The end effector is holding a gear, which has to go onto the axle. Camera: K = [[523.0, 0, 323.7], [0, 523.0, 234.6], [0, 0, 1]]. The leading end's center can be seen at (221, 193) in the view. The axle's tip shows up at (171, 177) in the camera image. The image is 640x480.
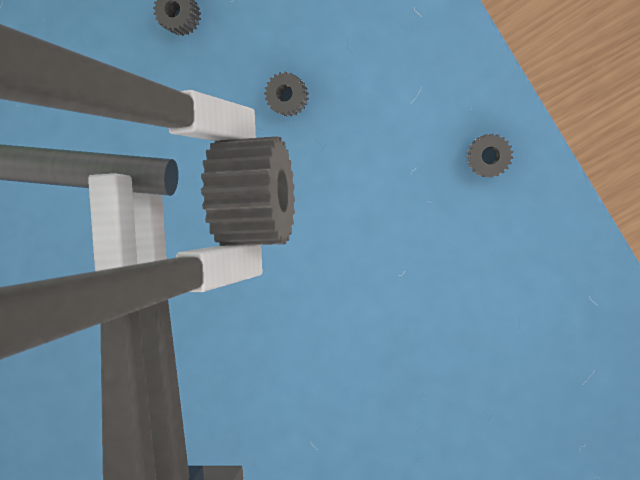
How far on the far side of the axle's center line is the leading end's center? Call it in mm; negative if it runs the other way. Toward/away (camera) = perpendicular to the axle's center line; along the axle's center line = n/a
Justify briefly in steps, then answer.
Leading end at (221, 193), axle at (171, 177)
Gap along the axis ≈ 15.3 mm
Pushed straight on, it lands at (165, 188)
Its miss has a component of 5.1 px to the near side
Scale that way ≈ 1.46 px/mm
Offset = 5.1 / 1.46 = 3.5 mm
Answer: -3.5
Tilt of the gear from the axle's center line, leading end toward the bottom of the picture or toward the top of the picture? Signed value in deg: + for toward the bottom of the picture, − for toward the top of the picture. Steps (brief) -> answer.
Leading end at (221, 193)
10 mm back along its center line: (258, 191)
If it were straight, that would be at (259, 197)
The difference has a component of 5.2 px toward the top of the picture
At about 3.85 px/mm, that's 5.2 / 3.85 = 1.4 mm
Its rear end leans asin(1.4 / 10) = 8° that way, so its leading end points toward the bottom of the picture
Answer: 8
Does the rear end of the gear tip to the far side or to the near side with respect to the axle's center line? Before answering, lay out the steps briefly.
If it were straight, the gear would be seen about 73° from end-on
It's seen about 70° from end-on
Its rear end leans 73 - 70 = 3° to the near side, so its leading end points to the far side
Answer: Near side
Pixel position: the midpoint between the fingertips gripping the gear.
(247, 193)
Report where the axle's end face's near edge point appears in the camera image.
(164, 176)
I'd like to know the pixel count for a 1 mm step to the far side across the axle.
1.4
